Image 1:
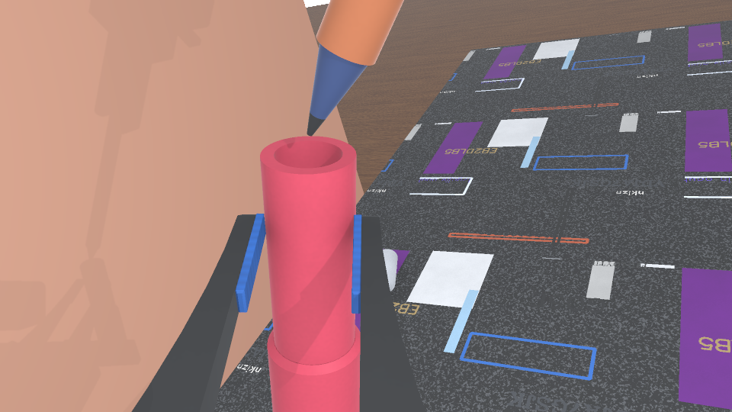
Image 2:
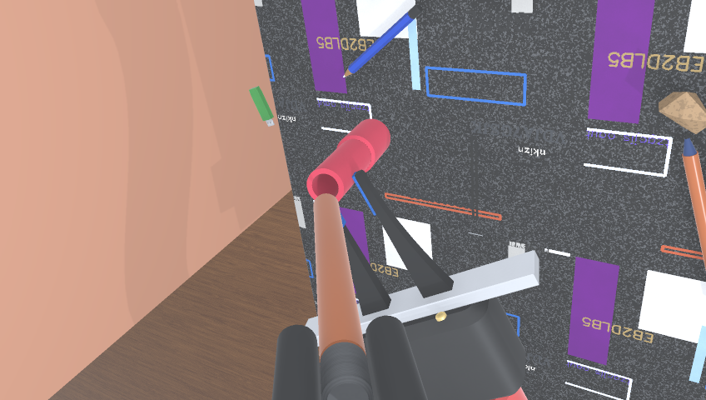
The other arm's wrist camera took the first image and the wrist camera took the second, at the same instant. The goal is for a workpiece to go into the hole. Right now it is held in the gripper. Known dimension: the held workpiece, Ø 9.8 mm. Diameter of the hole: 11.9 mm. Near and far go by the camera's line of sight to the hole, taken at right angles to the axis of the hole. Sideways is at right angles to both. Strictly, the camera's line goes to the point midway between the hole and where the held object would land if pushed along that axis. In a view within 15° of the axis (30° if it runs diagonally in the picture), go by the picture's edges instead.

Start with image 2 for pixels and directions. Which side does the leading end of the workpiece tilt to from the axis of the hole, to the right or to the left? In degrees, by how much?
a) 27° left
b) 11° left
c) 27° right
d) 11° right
b
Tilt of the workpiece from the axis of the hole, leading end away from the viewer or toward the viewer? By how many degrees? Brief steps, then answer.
Leading end at [324, 194]
50 mm back along its center line: [329, 235]
If it were straight, that would be at [274, 250]
The difference has a component of 41.5 px toward the viewer
At about 2.44 px/mm, that's 41.5 / 2.44 = 17.0 mm
Its rear end leans asin(17.0 / 50) = 20° that way, so its leading end points away from the viewer
Final answer: 20° away
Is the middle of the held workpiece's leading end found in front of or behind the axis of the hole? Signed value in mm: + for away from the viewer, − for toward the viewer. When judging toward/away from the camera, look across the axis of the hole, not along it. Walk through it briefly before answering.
Image 2: leading end at [324, 194], hole at [325, 187]
Image 1: leading end at [309, 134], hole at [308, 153]
Let g be the gap along the axis, d the offset away from image 2's camera, and s the offset to the right in image 2
s ≈ 2.1 mm
In image 2 it looks 2.4 mm out along the axis: 0.5 g + 0.87 d - 0.01 s = 2.4
In image 1 it looks 3.2 mm out along the axis: 0.92 g - 0.11 d - 0.38 s = 3.2
Solving: g = 4.4 mm, d = 0.3 mm
Final answer: 0.3
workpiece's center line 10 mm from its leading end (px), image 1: [332, 81]
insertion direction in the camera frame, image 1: [-0.02, 0.88, 0.48]
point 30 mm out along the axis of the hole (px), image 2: [297, 216]
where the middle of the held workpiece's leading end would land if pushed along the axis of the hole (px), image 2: [328, 190]
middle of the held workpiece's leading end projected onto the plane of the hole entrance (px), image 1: [310, 158]
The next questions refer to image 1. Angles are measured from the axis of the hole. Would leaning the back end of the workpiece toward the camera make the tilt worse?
Yes
